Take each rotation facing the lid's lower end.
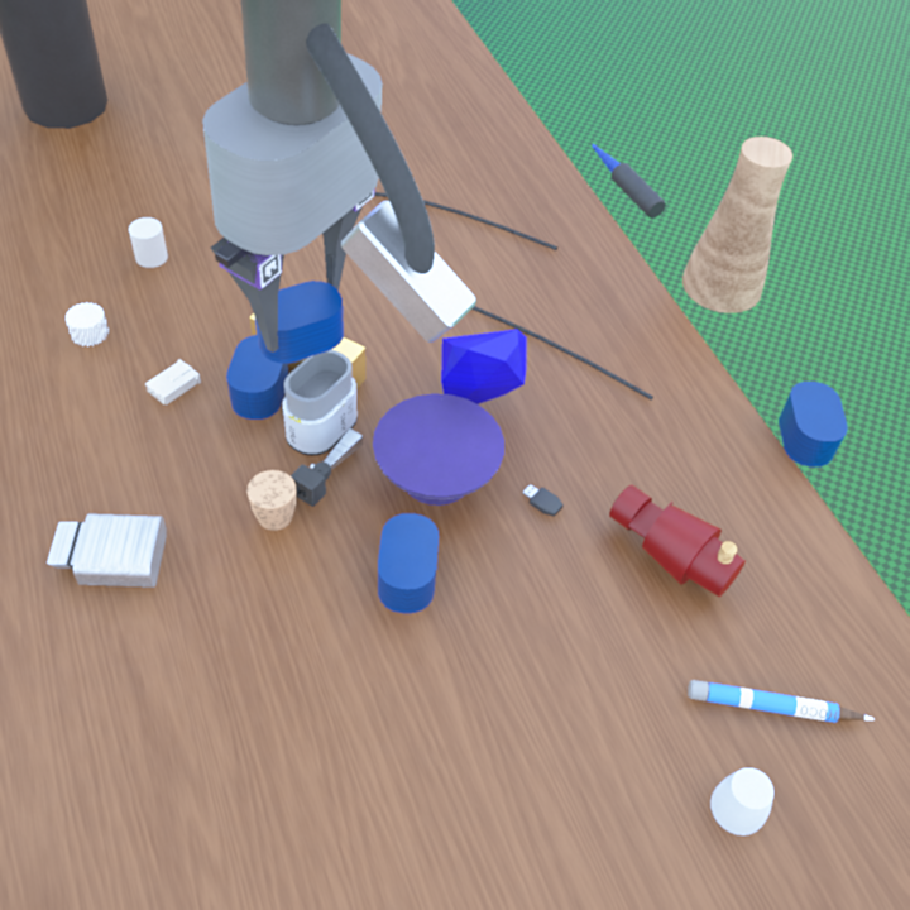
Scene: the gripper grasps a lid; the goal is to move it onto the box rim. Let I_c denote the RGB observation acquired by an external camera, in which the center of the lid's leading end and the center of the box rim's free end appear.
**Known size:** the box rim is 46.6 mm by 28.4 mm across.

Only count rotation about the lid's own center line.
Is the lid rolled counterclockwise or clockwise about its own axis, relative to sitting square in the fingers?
Counterclockwise
